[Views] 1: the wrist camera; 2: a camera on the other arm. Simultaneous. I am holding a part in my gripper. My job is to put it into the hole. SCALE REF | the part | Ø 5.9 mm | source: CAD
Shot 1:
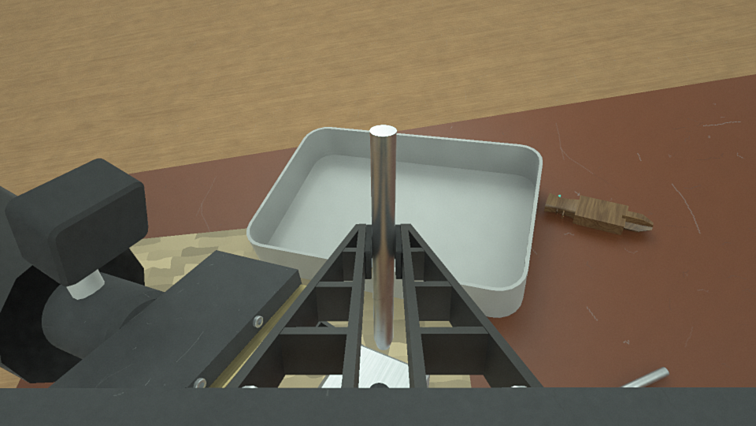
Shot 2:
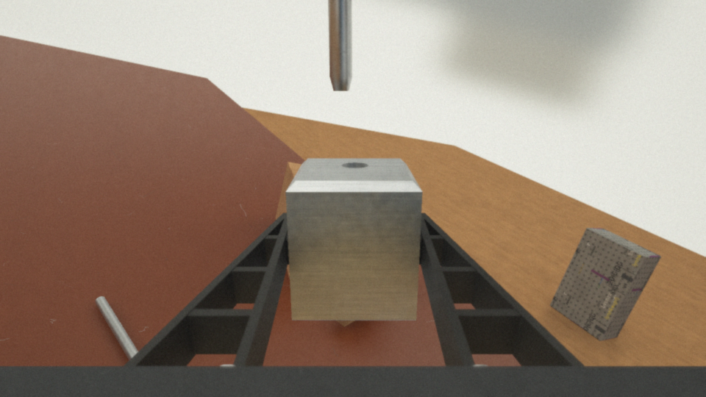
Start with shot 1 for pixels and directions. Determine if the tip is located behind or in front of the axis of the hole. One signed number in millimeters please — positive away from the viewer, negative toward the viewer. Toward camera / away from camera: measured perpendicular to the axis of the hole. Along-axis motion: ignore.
3.4
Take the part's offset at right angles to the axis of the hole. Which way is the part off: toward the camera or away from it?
Away from the camera, 3.4 mm.
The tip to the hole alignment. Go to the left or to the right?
left
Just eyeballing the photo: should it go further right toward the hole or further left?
It should go further left.
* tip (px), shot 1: (383, 344)
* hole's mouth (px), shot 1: (379, 392)
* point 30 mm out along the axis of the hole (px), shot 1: (379, 330)
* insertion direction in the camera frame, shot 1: [0.00, 0.81, 0.58]
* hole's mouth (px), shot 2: (355, 165)
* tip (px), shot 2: (341, 90)
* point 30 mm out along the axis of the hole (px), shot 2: (355, 48)
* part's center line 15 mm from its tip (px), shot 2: (340, 28)
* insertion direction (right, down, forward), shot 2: [0.00, 0.96, 0.29]
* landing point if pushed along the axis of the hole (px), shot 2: (341, 165)
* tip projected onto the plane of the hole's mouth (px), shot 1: (383, 383)
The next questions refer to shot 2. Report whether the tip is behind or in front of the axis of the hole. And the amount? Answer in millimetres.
in front, 0.3 mm
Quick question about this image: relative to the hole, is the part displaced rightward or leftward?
It's displaced leftward.
